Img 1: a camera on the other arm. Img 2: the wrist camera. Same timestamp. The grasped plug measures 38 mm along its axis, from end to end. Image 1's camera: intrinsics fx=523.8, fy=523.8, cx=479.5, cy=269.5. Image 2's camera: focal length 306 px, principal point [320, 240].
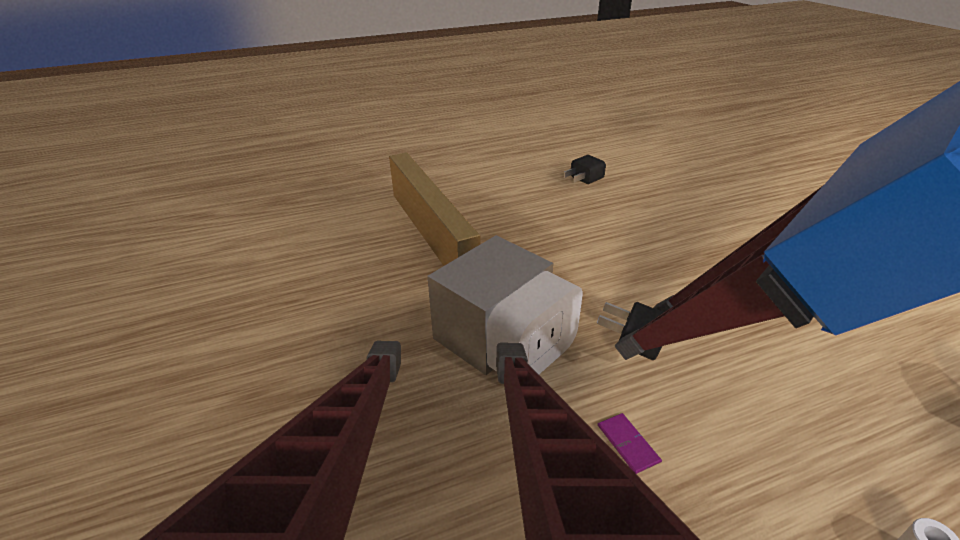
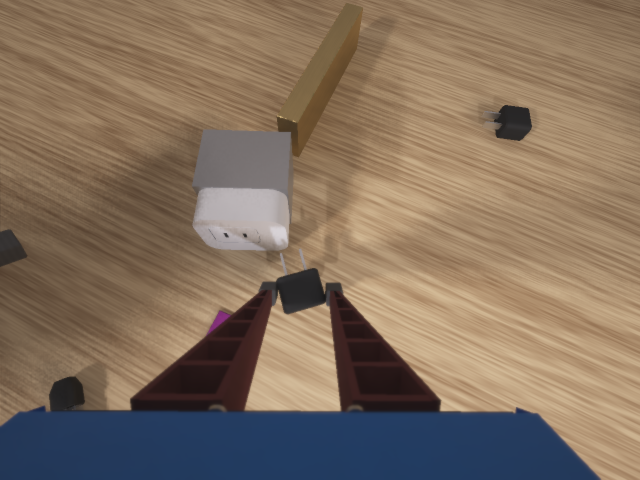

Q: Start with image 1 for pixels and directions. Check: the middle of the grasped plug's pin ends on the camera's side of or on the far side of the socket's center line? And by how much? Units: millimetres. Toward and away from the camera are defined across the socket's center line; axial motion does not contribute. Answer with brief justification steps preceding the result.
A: Image 1: tip at [601, 312], socket at [545, 338]
Image 2: tip at [290, 251], socket at [235, 235]
Let g be the gap along the axis, d the offset away from image 1's camera, and s the offset downward in image 1
s ≈ -28.7 mm
In image 1 it looks 20.5 mm out along the axis: 0.91 g + 0.41 d + 0.02 s = 20.5
In image 2 it looks 35.7 mm across the axis (right is positive): 0.86 d - 0.52 s = 35.7
Solving: g = 12.3 mm, d = 24.2 mm
Final answer: Far side, 24.2 mm

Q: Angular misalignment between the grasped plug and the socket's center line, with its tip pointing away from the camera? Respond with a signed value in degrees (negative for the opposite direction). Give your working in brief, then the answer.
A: Tip at [601, 312]
20 mm back along its center line: [633, 326]
If it were straight, that would be at [630, 328]
The difference has a component of 3.3 px away from the camera
At about 0.53 px/mm, that's 3.3 / 0.53 = 6.2 mm
Its rear end leans asin(6.2 / 20) = 18° that way, so its tip points towards the camera
Final answer: -18

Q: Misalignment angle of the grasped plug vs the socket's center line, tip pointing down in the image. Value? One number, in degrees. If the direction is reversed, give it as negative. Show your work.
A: Tip at [601, 312]
20 mm back along its center line: [633, 326]
If it were straight, that would be at [630, 328]
The difference has a component of 3.6 px up in the image
At about 1.73 px/mm, that's 3.6 / 1.73 = 2.1 mm
Its rear end leans asin(2.1 / 20) = 6° that way, so its tip points down in the image
Final answer: +6
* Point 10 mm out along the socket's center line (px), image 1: [559, 346]
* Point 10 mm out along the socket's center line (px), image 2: [233, 249]
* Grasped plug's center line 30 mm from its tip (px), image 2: [302, 296]
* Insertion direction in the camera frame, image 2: [0.01, -0.92, 0.40]
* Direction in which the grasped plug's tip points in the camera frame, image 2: [-0.28, -0.93, 0.23]
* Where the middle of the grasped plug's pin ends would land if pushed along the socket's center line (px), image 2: [291, 235]
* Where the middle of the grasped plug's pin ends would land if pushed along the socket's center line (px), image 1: [583, 303]
